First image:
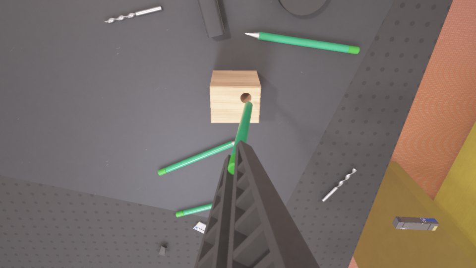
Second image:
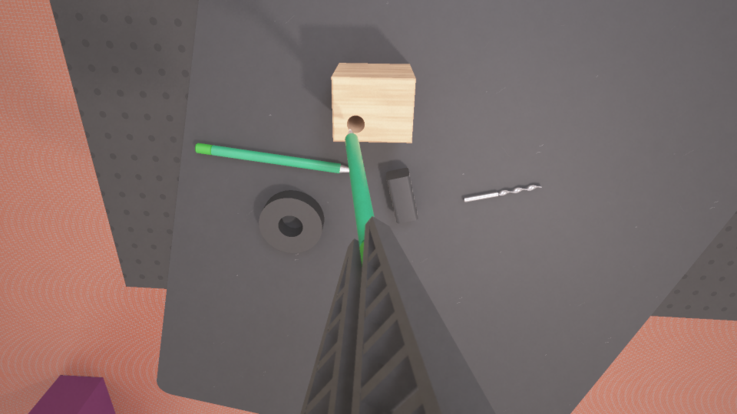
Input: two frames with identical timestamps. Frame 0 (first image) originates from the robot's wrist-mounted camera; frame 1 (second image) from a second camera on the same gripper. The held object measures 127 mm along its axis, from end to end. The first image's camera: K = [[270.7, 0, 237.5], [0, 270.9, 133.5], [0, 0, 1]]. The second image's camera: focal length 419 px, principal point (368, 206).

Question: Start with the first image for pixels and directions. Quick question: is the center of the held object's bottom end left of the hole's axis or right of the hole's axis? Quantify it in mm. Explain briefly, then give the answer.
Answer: Leading end at (249, 100), hole at (245, 98)
Gap along the axis ≈ 9.4 mm
Pushed straight in, it lands at (249, 97)
Its miss has a component of 3.2 px right
Scale that way ≈ 1.01 px/mm
Offset = 3.2 / 1.01 = 3.2 mm
So: Right, 3.2 mm
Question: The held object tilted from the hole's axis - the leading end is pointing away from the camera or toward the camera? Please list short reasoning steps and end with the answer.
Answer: Leading end at (249, 100)
50 mm back along its center line: (245, 119)
If it were straight, that would be at (253, 124)
The difference has a component of 6.2 px toward the camera
At about 1.12 px/mm, that's 6.2 / 1.12 = 5.5 mm
Its rear end leans asin(5.5 / 50) = 6° that way, so its leading end points away from the camera
So: Away
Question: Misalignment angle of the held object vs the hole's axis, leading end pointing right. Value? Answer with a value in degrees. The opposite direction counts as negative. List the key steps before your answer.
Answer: Leading end at (249, 100)
50 mm back along its center line: (245, 119)
If it were straight, that would be at (253, 124)
The difference has a component of 6.9 px left
At about 1.25 px/mm, that's 6.9 / 1.25 = 5.5 mm
Its rear end leans asin(5.5 / 50) = 6° that way, so its leading end points right
So: 6
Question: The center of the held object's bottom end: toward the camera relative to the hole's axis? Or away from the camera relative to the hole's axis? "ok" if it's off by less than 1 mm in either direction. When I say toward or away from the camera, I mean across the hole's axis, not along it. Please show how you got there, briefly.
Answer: The first image: leading end at (249, 100), hole at (245, 98)
The second image: leading end at (349, 129), hole at (355, 124)
Let g be the gap along the axis, d the offset away from the first image's camera, and s the offset to the right in the first image
s ≈ 3.2 mm
In the first image it looks 3.2 mm out along the axis: 0.37 g + 0.93 d - 0.01 s = 3.2
In the second image it looks 3.9 mm out along the axis: 0.28 g - 0.91 d + 0.32 s = 3.9
Solving: g = 9.4 mm, d = -0.3 mm
So: ok
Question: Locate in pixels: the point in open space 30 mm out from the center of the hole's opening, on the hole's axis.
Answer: (247, 110)
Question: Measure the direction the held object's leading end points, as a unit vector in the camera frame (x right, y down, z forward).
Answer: [0.10, -0.40, 0.91]
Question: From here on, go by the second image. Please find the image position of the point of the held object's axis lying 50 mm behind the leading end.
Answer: (356, 167)
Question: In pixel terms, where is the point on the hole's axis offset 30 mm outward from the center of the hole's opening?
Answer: (353, 139)
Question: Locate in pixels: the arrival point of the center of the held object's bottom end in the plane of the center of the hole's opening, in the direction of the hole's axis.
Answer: (350, 125)
